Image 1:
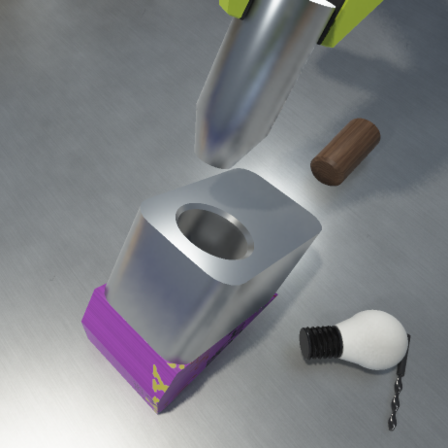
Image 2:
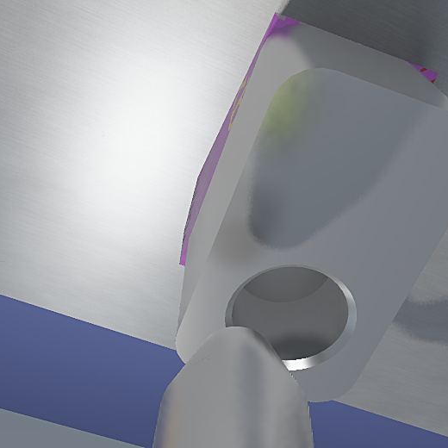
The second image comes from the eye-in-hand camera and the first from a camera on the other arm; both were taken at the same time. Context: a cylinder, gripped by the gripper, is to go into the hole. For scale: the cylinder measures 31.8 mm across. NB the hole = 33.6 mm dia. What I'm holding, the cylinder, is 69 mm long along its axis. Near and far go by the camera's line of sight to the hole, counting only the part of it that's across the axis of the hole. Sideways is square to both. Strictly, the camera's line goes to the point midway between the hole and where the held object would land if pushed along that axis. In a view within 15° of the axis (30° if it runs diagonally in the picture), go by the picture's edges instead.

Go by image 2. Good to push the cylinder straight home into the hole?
Not yet. Swing the cylinder's tail end 2.2° farther from the camera, pivoting on its tip. Move the cylinder 15 mm right and 11 mm farther from the camera. Then slide it straight in.
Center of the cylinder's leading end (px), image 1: x=213, y=157
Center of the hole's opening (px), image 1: x=215, y=229
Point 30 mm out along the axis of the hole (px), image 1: x=246, y=174
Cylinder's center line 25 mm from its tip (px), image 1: x=238, y=104
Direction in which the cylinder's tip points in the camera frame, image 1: [-0.31, 0.77, 0.56]
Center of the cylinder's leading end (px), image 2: x=236, y=356
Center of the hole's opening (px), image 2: x=290, y=319
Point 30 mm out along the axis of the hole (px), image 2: x=301, y=399
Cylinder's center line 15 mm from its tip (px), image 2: x=235, y=402
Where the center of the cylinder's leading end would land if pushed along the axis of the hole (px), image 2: x=235, y=292
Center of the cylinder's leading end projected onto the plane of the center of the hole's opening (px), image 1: x=190, y=203
